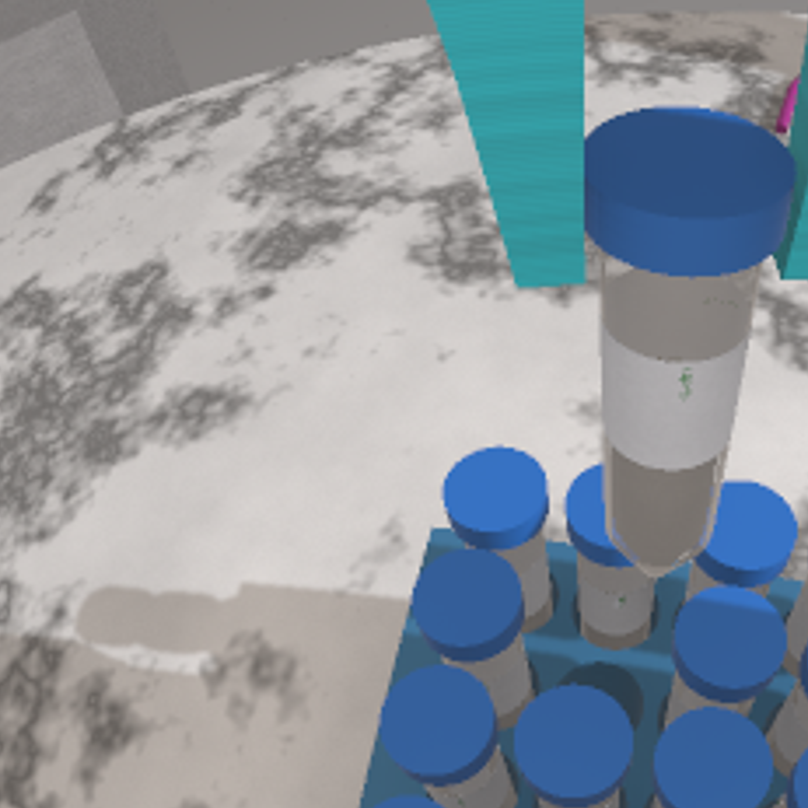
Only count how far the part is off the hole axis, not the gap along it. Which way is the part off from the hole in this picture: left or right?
right
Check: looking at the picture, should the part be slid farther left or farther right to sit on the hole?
Farther left
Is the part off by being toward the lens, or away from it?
Away from the lens, 5 mm.
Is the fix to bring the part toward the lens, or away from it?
Toward the lens, 5 mm.
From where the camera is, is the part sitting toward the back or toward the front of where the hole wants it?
back
